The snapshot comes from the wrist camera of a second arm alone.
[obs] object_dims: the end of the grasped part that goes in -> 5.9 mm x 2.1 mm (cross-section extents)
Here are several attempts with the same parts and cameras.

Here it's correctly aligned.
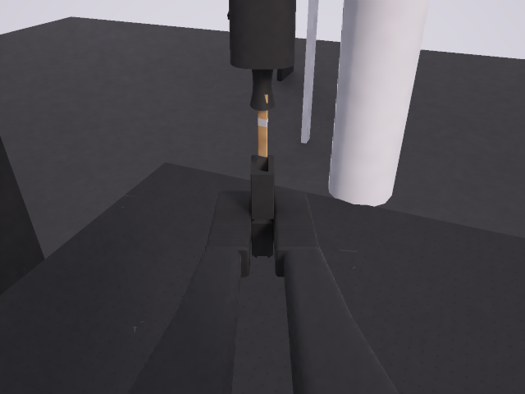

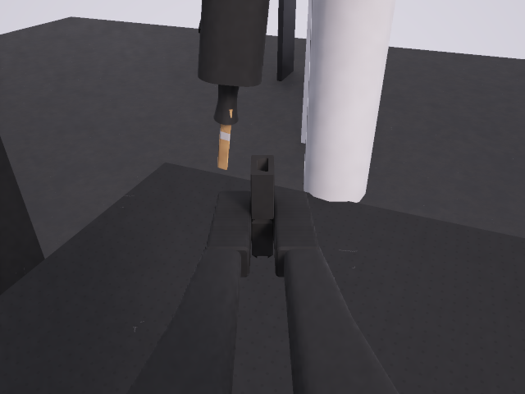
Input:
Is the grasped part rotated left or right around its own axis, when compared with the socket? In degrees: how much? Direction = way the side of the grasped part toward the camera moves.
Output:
Right, 4°
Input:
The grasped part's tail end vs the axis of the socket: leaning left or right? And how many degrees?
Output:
Right, 7°
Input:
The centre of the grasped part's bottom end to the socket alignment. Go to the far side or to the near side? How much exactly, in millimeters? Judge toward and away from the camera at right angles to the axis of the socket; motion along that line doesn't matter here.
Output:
Far side, 0.4 mm
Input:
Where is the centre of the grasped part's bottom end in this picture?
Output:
(222, 163)
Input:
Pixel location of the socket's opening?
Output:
(262, 164)

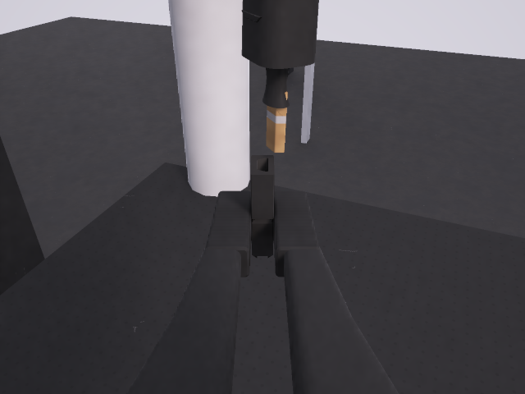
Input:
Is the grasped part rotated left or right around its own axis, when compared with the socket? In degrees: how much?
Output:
Right, 28°
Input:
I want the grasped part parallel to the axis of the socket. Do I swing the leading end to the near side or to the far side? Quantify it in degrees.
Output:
0°
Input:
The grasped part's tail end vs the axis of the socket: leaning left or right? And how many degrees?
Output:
Right, 1°
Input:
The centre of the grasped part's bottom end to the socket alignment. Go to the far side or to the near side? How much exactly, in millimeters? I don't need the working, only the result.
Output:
Near side, 2.6 mm
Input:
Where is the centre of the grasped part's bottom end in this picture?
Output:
(274, 148)
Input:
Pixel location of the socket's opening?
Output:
(262, 164)

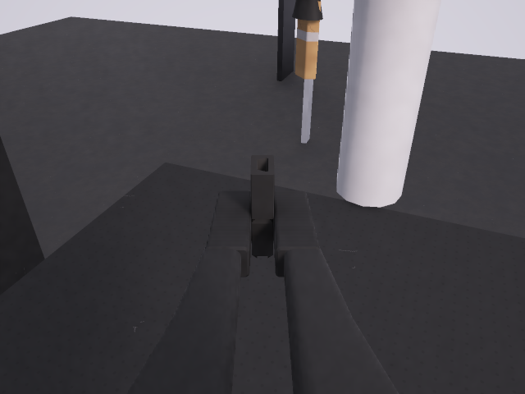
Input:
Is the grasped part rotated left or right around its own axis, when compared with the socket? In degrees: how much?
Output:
Right, 23°
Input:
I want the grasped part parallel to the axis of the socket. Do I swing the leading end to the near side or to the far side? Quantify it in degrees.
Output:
Far side, 2°
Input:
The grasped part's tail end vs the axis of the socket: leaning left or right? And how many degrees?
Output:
0°
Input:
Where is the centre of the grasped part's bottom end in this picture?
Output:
(304, 76)
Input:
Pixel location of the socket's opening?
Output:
(262, 164)

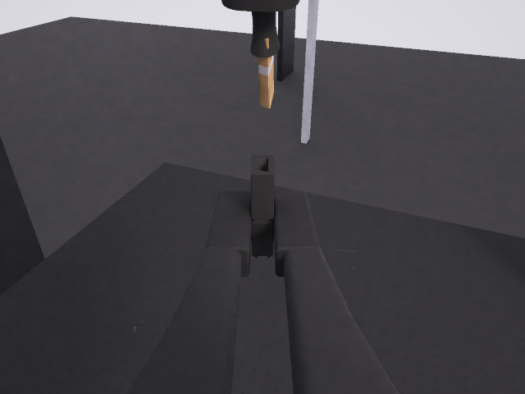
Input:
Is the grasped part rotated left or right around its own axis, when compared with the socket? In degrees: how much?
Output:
Left, 9°
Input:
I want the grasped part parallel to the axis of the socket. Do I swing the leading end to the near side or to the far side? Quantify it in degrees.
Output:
Near side, 13°
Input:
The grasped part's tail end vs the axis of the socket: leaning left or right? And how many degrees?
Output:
Left, 2°
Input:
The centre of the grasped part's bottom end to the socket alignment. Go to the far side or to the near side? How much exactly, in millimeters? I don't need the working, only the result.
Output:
Far side, 4.6 mm
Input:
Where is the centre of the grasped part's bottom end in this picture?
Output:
(266, 100)
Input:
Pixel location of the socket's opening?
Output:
(262, 164)

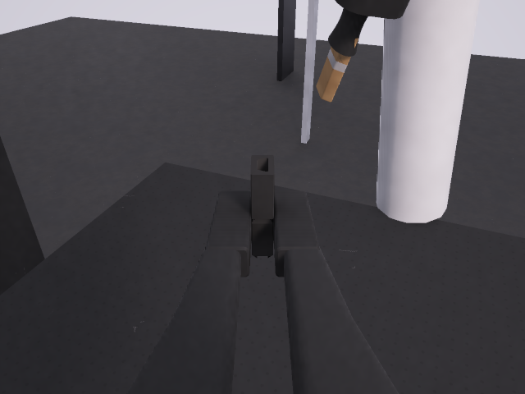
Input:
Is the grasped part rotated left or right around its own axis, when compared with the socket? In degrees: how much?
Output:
Right, 11°
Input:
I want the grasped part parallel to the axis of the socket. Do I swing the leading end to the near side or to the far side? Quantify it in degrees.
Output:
Near side, 16°
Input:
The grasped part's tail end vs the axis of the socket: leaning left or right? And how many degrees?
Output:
Right, 14°
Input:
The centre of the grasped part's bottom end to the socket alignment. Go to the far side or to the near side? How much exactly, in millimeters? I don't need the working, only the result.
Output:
Far side, 0.5 mm
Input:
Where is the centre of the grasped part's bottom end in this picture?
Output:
(322, 92)
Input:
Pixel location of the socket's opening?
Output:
(262, 164)

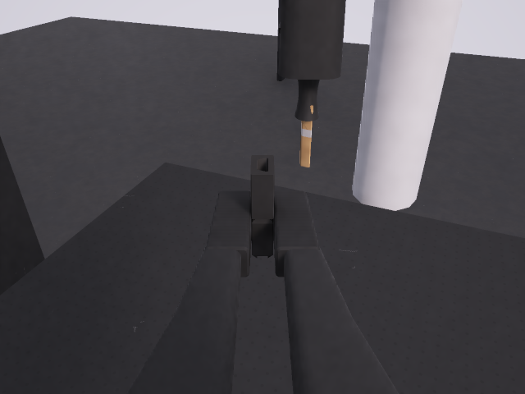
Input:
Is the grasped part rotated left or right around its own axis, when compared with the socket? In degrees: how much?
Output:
Left, 3°
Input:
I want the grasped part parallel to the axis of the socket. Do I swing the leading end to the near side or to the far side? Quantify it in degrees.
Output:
Far side, 4°
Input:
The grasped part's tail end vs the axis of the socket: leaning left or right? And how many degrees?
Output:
0°
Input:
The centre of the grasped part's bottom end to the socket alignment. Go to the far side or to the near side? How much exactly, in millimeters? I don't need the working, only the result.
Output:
Near side, 1.0 mm
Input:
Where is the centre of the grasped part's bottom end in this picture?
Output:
(304, 162)
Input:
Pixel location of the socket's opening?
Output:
(262, 164)

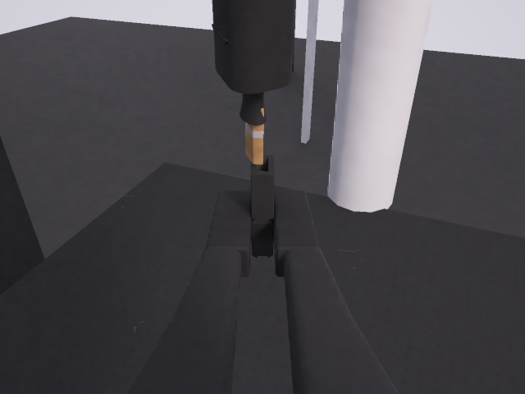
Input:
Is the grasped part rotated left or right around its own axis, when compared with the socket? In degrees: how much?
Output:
Right, 24°
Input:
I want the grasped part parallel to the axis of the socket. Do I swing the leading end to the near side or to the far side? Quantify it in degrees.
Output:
Near side, 10°
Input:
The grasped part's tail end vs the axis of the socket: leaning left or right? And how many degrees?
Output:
0°
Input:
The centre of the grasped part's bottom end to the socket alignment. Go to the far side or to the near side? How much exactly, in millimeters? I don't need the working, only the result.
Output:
Far side, 1.0 mm
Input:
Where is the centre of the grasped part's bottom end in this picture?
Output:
(253, 157)
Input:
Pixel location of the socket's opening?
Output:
(262, 164)
